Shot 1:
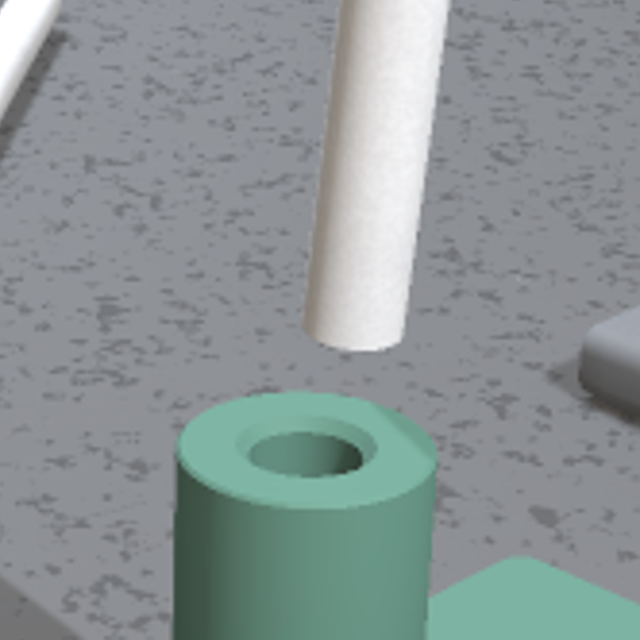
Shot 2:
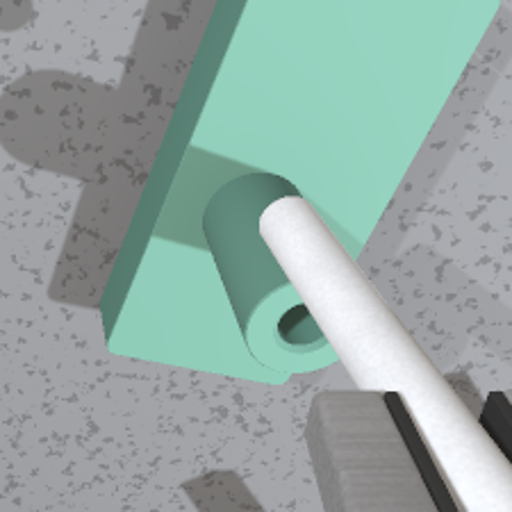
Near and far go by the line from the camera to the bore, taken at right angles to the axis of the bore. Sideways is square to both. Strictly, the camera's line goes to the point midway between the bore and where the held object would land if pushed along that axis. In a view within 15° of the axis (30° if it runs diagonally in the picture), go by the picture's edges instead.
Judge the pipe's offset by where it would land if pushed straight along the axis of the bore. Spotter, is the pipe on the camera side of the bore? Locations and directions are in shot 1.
No
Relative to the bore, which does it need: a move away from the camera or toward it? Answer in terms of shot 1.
toward
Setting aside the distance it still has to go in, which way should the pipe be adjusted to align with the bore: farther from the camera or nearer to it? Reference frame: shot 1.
Nearer
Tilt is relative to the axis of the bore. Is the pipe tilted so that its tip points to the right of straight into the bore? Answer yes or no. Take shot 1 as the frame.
no
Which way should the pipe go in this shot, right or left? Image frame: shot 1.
It should go left.
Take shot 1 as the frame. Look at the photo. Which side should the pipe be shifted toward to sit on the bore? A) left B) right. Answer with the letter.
A
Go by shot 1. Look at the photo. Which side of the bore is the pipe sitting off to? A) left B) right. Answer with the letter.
B
